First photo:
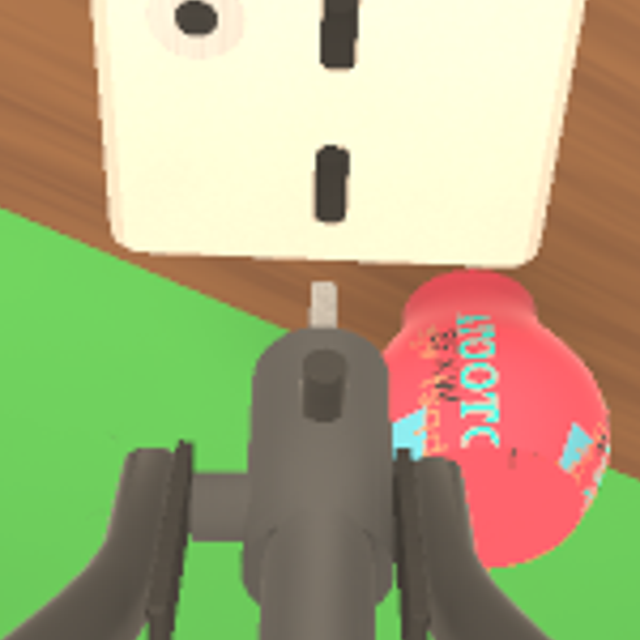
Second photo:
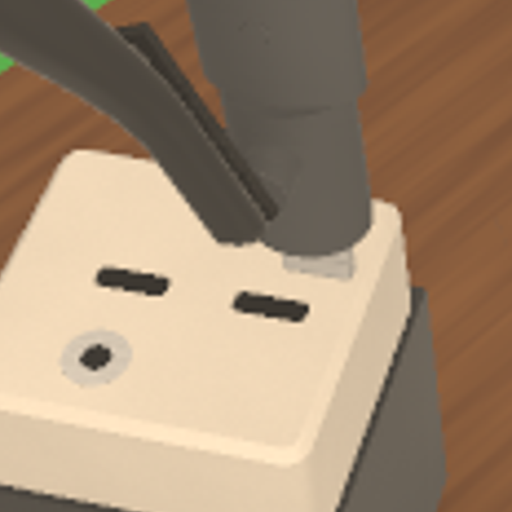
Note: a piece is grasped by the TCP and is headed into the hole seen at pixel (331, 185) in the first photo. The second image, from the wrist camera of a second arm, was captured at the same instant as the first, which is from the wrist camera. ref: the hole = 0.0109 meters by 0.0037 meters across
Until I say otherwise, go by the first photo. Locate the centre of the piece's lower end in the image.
(322, 313)
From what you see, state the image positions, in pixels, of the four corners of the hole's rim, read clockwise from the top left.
(315, 145), (350, 146), (345, 223), (312, 222)
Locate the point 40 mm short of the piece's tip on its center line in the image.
(317, 624)
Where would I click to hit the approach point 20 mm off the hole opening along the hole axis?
(328, 316)
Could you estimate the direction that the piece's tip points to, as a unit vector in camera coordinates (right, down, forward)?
[-0.01, -0.73, 0.68]
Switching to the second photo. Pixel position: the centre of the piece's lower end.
(320, 268)
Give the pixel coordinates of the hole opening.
(270, 306)
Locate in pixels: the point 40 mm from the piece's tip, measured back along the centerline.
(277, 40)
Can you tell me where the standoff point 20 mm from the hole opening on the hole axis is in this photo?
(249, 208)
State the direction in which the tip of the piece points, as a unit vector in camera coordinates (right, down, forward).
[0.03, 0.55, 0.84]
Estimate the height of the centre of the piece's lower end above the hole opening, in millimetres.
10.8 mm
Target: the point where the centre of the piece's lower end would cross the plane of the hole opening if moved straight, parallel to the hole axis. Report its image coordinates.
(329, 320)
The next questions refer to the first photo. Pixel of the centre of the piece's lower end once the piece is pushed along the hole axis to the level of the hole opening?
(324, 245)
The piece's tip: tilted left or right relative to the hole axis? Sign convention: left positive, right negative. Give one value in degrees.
0
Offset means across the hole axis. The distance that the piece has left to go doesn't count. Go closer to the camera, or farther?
Closer.
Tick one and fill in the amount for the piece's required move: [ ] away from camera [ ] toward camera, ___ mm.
Toward camera, 8.8 mm
